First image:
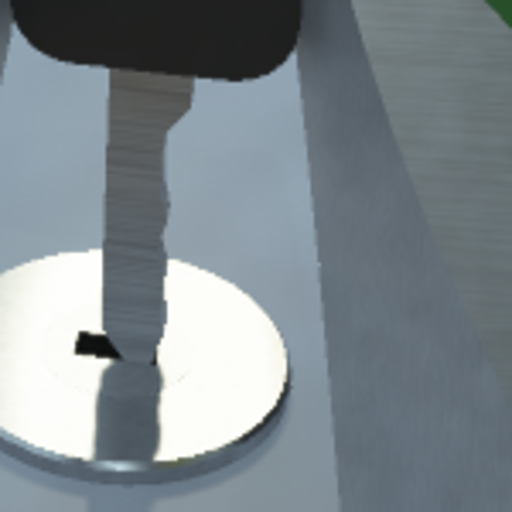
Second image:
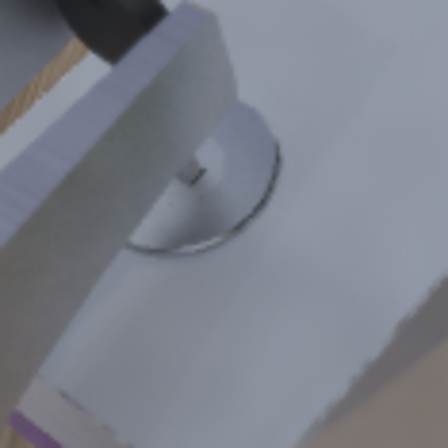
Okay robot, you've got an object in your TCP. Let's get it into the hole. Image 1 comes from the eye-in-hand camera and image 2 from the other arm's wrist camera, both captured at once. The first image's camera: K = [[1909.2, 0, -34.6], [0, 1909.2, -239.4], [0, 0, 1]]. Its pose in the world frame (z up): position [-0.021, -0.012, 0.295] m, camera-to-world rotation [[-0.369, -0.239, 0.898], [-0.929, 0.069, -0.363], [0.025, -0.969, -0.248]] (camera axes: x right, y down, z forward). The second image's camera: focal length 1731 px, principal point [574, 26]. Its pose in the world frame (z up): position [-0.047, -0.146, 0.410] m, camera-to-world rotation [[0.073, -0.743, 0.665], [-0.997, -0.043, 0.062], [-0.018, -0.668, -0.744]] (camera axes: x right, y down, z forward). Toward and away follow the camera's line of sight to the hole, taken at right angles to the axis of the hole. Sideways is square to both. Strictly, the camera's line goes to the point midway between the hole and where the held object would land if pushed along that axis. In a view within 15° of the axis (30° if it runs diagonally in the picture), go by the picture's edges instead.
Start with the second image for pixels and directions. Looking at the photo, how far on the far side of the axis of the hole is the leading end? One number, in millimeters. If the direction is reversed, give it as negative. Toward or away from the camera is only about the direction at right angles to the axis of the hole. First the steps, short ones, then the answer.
The second image: leading end at [189, 176], hole at [183, 168]
The first image: leading end at [140, 353], hole at [116, 348]
Let g be the gap along the axis, d the offset away from the second image's camera, and s the offset to the right in the second image
s ≈ 0.3 mm
In the second image it looks -1.5 mm out along the axis: 0.6 g + 0.8 d = -1.5
In the first image it looks 1.9 mm across the axis (right is positive): -0.86 d + 0.51 s = 1.9
Solving: g = 0.2 mm, d = -2.0 mm
Answer: -2.0

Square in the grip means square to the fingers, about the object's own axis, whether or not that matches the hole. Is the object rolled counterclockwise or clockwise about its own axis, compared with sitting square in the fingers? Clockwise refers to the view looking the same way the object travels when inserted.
Clockwise

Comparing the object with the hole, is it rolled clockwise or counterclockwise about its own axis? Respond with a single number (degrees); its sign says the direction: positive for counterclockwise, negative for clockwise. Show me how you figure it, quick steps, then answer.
Across its leading end, its midline runs from [182, 183] to [196, 170]
Matched to the hole, that would run from [183, 183] to [196, 170]
So it's rolled about 1° clockwise
Answer: -1

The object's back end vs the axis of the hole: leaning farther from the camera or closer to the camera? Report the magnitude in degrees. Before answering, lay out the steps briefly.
If it were straight, the object would be seen about 36° from end-on
It's seen about 36° from end-on
Its back end leans 36 - 36 = 0°
Answer: 0 degrees
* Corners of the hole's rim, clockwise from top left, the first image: [78, 331], [160, 341], [156, 365], [72, 355]
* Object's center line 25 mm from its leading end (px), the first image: [152, 74]
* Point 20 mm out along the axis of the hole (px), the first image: [125, 128]
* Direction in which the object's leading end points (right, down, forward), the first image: [-0.01, 0.94, 0.34]
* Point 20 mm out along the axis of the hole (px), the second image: [145, 87]
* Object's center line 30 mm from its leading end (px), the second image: [131, 51]
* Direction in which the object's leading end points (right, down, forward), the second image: [0.07, 0.61, 0.79]
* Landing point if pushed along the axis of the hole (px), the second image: [189, 177]
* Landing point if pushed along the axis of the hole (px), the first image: [139, 355]
